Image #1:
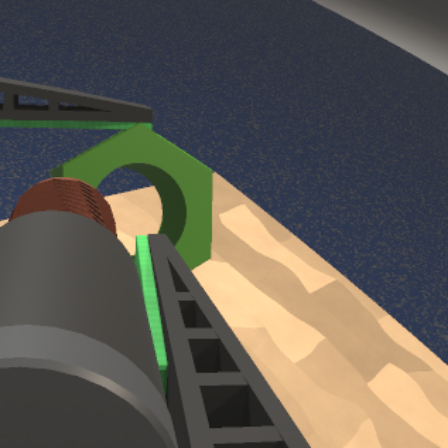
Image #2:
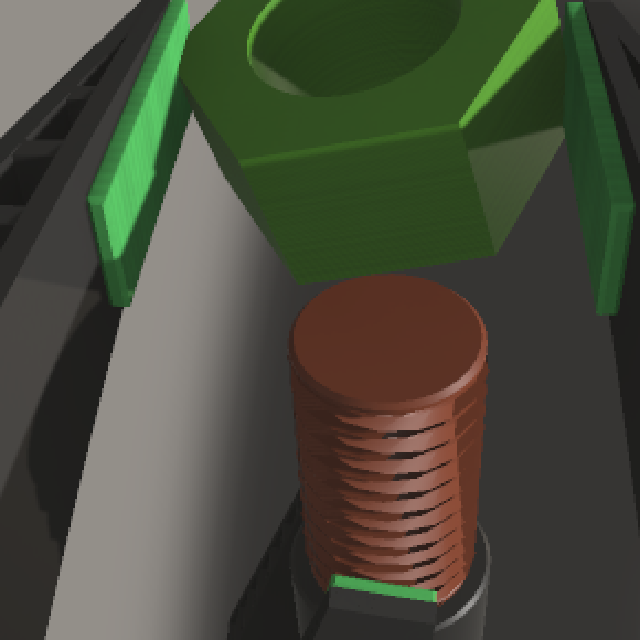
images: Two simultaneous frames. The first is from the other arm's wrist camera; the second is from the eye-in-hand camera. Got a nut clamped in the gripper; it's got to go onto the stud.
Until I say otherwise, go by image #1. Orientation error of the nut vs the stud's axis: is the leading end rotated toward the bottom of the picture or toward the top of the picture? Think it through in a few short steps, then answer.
Leading end at (139, 213)
20 mm back along its center line: (119, 212)
If it were straight, that would be at (134, 196)
The difference has a component of 15.9 px toward the bottom of the picture
At about 3.59 px/mm, that's 15.9 / 3.59 = 4.4 mm
Its rear end leans asin(4.4 / 20) = 13° that way, so its leading end points toward the top of the picture
Final answer: Up
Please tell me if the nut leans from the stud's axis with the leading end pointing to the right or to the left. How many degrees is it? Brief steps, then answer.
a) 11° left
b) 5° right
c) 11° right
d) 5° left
Leading end at (139, 213)
20 mm back along its center line: (119, 212)
If it were straight, that would be at (134, 196)
The difference has a component of 14.1 px to the left
At about 3.66 px/mm, that's 14.1 / 3.66 = 3.9 mm
Its rear end leans asin(3.9 / 20) = 11° that way, so its leading end points to the right
Final answer: c
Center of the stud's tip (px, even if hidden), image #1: (62, 226)
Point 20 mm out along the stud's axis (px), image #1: (65, 206)
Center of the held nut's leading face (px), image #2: (396, 150)
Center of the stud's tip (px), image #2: (387, 334)
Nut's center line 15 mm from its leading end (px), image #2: (365, 57)
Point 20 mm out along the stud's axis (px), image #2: (386, 195)
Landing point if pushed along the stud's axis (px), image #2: (396, 237)
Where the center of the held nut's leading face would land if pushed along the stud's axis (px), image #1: (143, 226)
